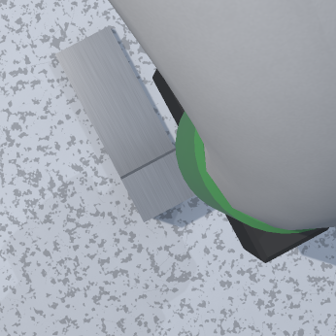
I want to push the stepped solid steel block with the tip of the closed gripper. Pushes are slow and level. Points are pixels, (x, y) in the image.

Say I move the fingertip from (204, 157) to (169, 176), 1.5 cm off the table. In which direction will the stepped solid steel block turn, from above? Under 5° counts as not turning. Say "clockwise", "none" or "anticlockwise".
clockwise

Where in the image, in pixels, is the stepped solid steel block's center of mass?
(143, 154)
